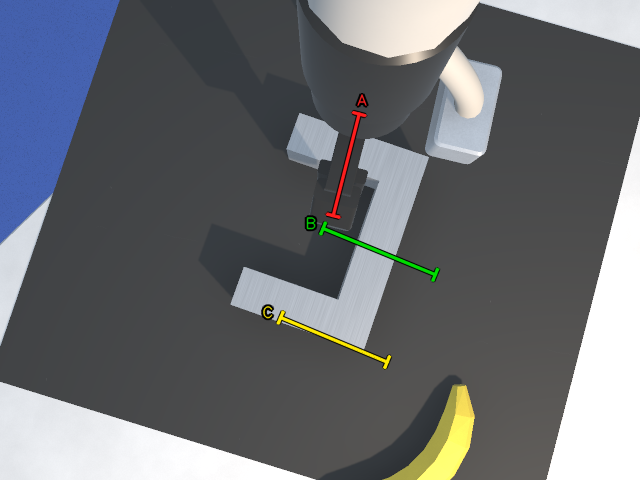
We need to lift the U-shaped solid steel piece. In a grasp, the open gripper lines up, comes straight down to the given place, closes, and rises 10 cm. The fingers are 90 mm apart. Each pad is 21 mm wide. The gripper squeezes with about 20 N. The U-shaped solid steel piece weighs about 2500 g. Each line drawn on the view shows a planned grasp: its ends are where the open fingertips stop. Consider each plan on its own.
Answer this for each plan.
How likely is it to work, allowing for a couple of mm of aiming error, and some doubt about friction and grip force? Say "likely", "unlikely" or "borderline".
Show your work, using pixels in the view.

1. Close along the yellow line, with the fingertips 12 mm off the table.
Open fingertips: [280, 317] and [387, 362]
Way in: a finger hits the U-shaped solid steel piece at [283, 306].
Answer: unlikely

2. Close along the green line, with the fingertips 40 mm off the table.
Open fingertips: [323, 228] and [435, 274]
Way in: clear.
Between the pads: nothing. They close 5 mm short of it.
Answer: unlikely
